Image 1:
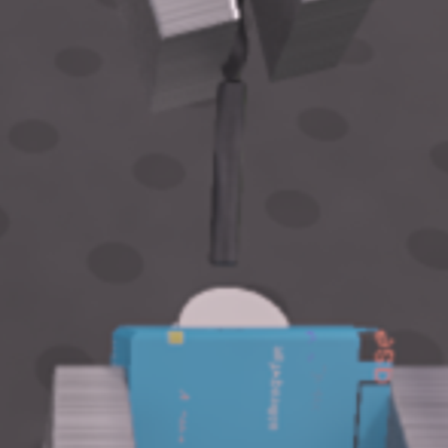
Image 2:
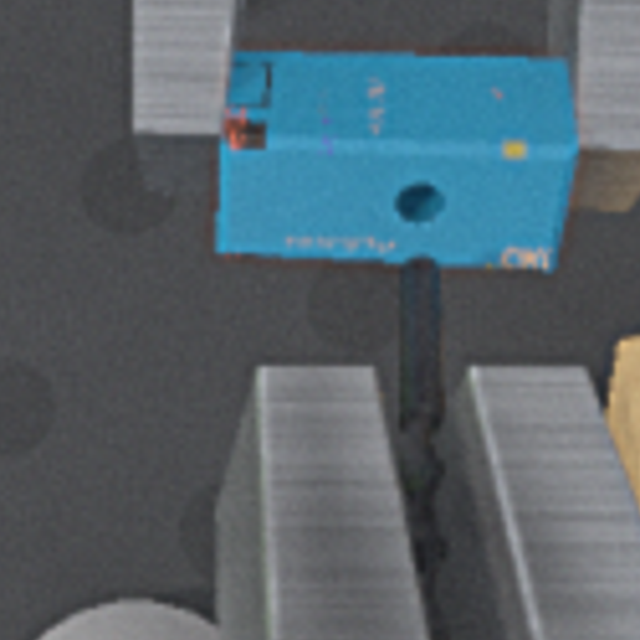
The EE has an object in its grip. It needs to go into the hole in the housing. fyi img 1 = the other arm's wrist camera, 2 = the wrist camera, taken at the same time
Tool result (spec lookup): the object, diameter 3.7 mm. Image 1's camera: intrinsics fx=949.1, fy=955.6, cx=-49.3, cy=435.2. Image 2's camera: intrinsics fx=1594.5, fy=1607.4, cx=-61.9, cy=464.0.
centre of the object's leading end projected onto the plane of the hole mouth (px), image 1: [220, 328]
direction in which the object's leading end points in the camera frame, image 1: [0.00, 0.99, 0.17]

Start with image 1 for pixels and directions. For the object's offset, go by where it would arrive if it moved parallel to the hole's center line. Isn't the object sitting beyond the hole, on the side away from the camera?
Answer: Yes

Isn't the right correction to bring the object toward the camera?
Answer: Yes
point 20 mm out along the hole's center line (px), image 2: [422, 326]
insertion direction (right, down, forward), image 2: [0.21, -0.66, 0.72]
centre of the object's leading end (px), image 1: [223, 265]
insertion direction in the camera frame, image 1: [0.00, 0.99, 0.16]
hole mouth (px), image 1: [225, 328]
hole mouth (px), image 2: [420, 204]
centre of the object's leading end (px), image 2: [419, 269]
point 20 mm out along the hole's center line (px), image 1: [232, 172]
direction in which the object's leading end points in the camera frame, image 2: [0.21, -0.66, 0.73]
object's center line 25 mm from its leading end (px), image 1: [232, 66]
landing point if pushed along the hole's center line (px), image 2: [419, 221]
